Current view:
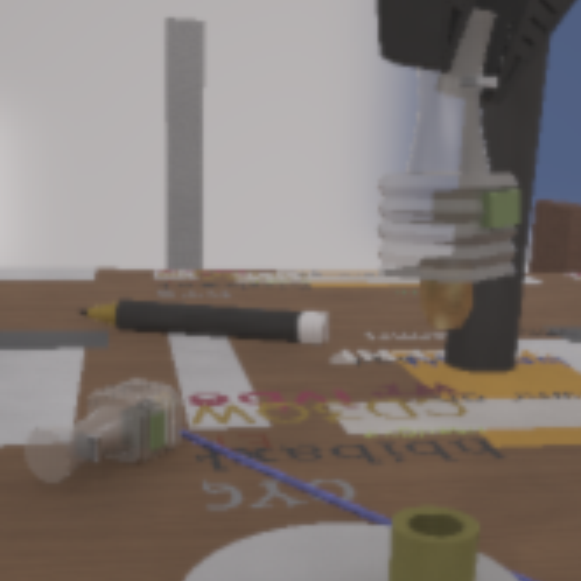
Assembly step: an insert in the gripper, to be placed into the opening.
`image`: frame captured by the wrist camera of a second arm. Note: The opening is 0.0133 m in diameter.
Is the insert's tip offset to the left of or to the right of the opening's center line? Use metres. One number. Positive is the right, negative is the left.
-0.0011

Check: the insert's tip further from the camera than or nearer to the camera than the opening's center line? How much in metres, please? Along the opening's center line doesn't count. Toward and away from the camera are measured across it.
Further, 0.0126 m

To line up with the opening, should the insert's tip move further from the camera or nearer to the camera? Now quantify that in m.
Nearer, 0.0126 m

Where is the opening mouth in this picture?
[435, 523]

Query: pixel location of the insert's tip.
[445, 325]

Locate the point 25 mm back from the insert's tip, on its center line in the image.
[447, 218]

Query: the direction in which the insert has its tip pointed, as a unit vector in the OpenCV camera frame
[0.01, 0.97, 0.24]

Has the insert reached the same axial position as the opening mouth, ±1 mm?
No

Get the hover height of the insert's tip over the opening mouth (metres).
0.0450 m

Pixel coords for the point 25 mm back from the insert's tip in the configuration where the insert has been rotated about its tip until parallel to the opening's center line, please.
[453, 218]
